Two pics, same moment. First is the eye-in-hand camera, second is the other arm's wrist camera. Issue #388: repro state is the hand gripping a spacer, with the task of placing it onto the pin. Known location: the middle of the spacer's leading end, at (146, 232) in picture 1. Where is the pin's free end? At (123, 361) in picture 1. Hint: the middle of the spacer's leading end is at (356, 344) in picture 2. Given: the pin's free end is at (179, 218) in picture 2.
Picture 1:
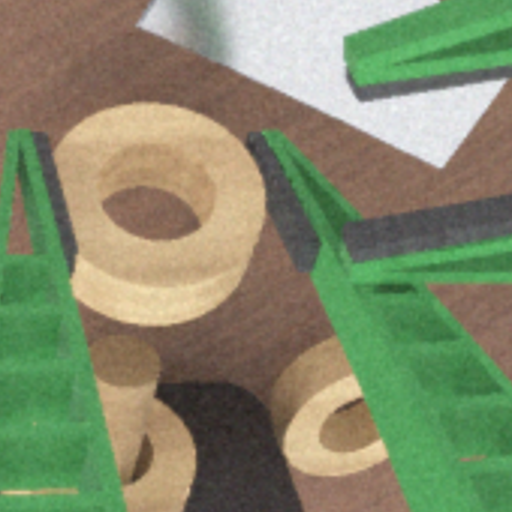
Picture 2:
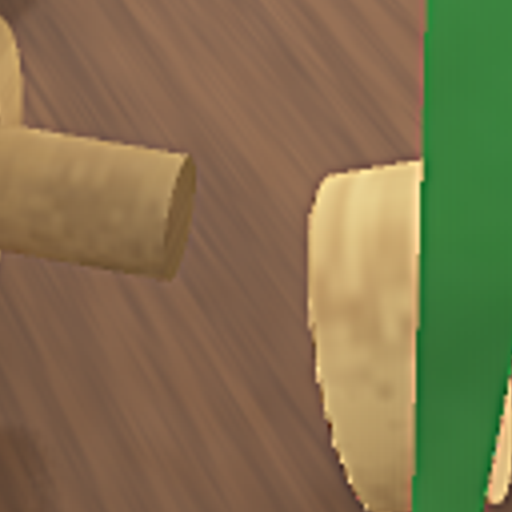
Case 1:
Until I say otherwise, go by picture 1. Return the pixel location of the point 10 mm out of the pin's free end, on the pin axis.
(135, 307)

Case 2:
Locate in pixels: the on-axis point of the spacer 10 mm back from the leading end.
(156, 190)

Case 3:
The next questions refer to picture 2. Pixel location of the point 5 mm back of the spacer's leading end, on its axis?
(414, 336)

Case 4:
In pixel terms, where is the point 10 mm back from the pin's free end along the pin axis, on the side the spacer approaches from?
(296, 239)

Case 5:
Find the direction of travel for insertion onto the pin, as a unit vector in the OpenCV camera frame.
[-0.97, -0.17, 0.19]

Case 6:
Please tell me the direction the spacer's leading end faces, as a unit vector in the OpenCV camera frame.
[-0.94, 0.15, 0.31]

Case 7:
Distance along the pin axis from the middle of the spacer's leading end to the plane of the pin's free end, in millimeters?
16 mm

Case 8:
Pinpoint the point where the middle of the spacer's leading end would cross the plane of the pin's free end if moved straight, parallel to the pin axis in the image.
(171, 310)

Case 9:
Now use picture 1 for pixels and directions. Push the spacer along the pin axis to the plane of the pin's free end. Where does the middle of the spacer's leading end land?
(128, 321)

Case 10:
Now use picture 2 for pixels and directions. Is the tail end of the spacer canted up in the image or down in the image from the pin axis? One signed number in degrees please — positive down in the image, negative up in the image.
-18.1

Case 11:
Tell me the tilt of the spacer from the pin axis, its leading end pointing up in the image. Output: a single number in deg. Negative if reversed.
-18.1

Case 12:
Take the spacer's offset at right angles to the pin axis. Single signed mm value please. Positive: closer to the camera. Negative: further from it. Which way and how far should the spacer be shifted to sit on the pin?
4

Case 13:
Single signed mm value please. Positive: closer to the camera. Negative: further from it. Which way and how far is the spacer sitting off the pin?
-4

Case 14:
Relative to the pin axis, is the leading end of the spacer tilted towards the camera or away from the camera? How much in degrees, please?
Away, 8.5 deg

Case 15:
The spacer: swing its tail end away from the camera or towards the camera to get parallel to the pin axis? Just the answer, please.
Away

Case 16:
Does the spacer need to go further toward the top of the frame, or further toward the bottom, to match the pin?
Further toward the top
